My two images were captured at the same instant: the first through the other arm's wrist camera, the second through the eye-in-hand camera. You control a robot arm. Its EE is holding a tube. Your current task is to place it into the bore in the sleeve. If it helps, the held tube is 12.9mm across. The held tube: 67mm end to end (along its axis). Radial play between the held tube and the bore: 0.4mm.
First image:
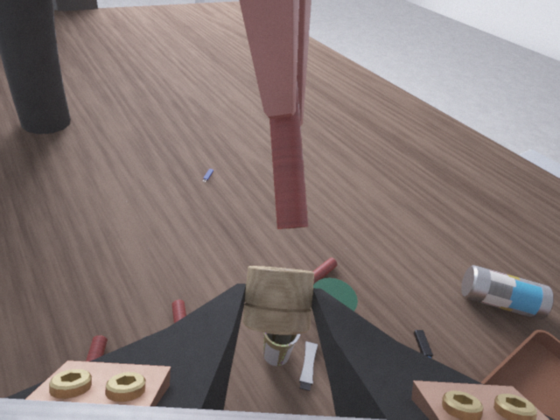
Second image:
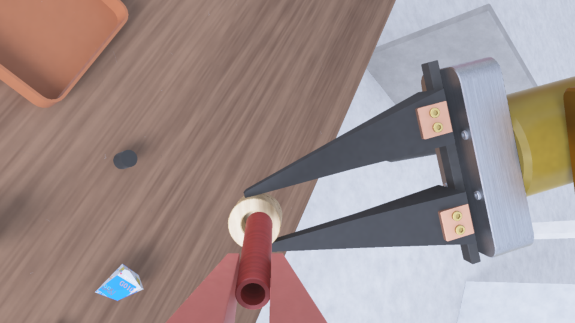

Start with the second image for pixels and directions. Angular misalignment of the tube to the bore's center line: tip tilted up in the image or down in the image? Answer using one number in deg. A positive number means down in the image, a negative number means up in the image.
-9
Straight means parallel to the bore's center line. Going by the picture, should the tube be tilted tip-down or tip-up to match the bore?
tip-down
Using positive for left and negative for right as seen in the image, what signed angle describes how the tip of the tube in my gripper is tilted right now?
3°
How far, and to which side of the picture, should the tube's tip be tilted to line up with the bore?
3° to the right
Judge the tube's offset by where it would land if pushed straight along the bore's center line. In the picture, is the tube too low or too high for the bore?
It's too high in the picture.
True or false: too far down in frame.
False
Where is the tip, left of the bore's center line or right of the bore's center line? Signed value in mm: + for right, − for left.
+4.2
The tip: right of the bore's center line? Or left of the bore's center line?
right
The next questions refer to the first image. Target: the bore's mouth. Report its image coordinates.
(281, 269)
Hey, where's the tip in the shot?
(292, 227)
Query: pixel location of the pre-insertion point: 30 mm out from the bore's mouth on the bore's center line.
(287, 198)
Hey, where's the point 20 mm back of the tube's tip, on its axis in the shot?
(289, 179)
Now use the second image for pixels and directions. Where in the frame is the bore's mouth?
(254, 224)
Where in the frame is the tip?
(259, 224)
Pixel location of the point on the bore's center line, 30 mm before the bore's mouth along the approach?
(247, 239)
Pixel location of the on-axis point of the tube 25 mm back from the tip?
(257, 245)
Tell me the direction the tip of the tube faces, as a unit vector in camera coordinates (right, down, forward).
[-0.02, -0.26, 0.97]
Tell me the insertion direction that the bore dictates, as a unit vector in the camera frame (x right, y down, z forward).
[0.03, -0.11, 0.99]
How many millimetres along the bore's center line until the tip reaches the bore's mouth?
17.3 mm
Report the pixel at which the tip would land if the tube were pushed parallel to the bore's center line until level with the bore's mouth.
(262, 216)
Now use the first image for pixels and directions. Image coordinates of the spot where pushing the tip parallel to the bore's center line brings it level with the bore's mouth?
(289, 270)
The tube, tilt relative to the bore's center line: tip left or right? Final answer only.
right
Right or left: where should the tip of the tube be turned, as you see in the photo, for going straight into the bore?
left
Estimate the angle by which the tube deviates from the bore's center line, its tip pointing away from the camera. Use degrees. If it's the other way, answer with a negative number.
+1
